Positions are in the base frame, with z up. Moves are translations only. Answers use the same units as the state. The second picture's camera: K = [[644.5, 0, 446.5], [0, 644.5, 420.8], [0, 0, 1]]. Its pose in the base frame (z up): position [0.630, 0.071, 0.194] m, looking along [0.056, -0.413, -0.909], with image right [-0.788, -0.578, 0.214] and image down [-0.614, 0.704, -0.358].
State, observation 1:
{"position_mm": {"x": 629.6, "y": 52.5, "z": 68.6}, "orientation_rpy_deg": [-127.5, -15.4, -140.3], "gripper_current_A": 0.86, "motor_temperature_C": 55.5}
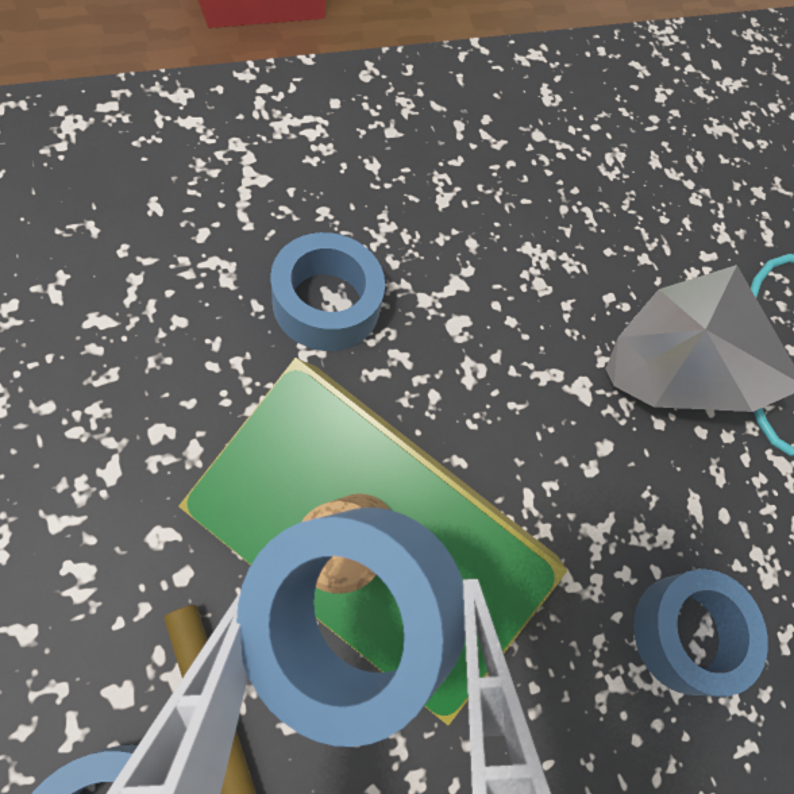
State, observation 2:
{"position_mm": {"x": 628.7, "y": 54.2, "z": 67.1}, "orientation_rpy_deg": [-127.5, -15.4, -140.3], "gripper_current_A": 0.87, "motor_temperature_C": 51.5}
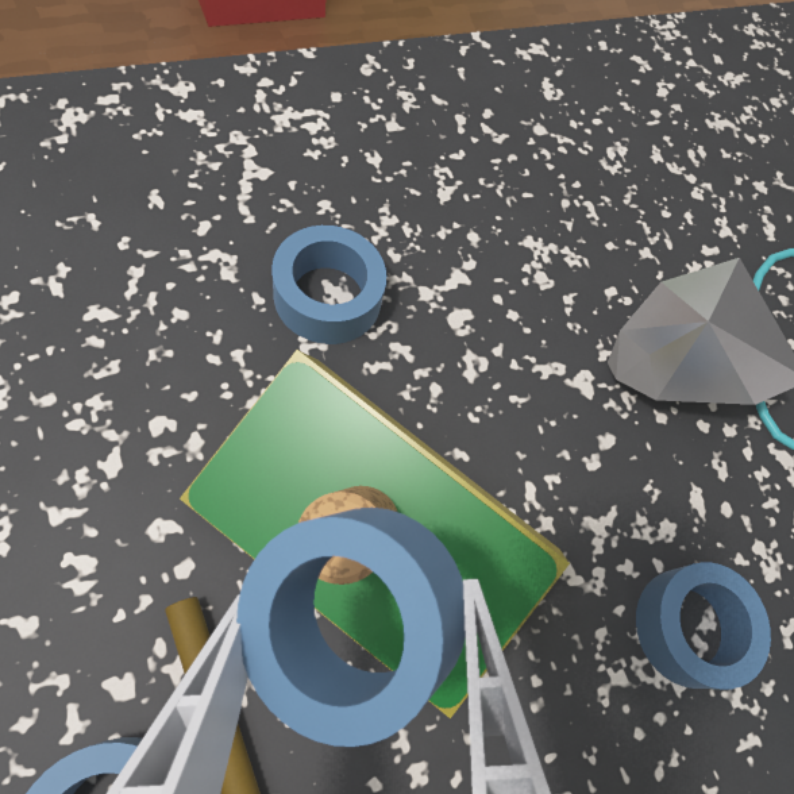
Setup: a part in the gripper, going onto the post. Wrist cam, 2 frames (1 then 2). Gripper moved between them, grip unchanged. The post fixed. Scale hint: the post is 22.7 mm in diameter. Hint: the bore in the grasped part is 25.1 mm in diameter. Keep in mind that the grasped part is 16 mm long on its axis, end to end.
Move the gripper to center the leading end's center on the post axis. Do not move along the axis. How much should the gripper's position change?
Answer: {"x": 15.5, "y": 1.1, "z": -0.5}
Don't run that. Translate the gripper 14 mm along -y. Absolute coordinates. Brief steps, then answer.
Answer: Now at {"x": 628.7, "y": 54.2, "z": 67.1}
Move by {"x": 0.0, "y": -14.0, "z": 0.0}
x: 628.7 + 0.0 = 628.7
y: 54.2 - 14.0 = 40.2
z: 67.1 + 0.0 = 67.1
Final answer: {"x": 628.7, "y": 40.2, "z": 67.1}
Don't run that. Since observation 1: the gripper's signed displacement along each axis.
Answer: {"x": -0.9, "y": 1.7, "z": -1.5}
